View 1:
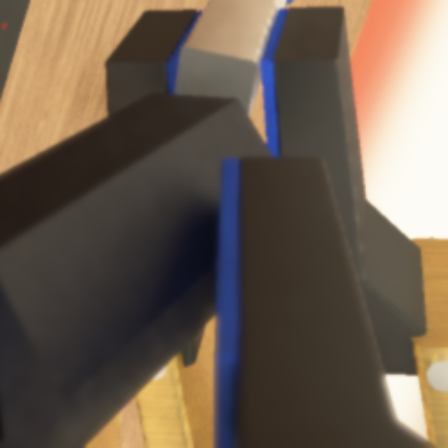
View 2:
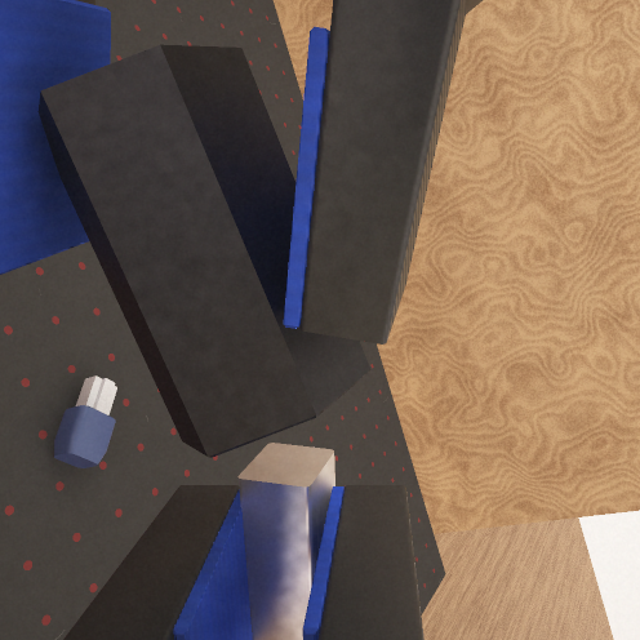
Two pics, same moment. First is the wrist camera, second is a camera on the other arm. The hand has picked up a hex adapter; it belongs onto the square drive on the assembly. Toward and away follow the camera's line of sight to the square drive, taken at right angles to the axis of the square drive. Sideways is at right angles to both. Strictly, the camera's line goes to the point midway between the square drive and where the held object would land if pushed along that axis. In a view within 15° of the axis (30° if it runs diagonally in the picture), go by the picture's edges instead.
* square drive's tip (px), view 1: (213, 89)
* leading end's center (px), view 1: (205, 180)
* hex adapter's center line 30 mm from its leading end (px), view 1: (17, 319)
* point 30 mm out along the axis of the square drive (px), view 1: (154, 228)
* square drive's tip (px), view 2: (288, 463)
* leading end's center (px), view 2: (277, 407)
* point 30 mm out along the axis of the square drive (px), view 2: (273, 229)
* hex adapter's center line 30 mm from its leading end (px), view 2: (168, 154)
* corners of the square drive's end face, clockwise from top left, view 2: (269, 442), (335, 449), (309, 487), (236, 478)
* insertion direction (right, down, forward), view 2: [0.00, 0.96, 0.28]
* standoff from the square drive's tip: 10.6 mm
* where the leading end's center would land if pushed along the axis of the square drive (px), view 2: (282, 490)
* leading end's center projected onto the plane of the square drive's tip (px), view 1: (221, 136)

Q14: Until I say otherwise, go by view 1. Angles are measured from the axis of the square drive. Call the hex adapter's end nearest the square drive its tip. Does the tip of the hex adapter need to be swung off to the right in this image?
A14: No.

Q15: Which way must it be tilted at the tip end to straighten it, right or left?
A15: left

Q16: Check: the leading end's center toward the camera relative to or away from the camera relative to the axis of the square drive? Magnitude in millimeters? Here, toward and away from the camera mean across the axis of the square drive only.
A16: away, 5.5 mm

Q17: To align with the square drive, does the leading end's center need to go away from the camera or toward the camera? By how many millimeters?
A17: toward, 5.5 mm

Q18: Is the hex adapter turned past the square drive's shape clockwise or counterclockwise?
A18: counterclockwise

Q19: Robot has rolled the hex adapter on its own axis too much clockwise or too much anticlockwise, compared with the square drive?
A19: anticlockwise

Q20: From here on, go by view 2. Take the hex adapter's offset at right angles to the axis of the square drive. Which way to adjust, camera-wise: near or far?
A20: Far.

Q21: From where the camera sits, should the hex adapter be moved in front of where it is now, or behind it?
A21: behind

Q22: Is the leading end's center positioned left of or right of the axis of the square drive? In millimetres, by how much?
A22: left, 0.8 mm

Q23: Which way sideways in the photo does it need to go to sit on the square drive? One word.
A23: right
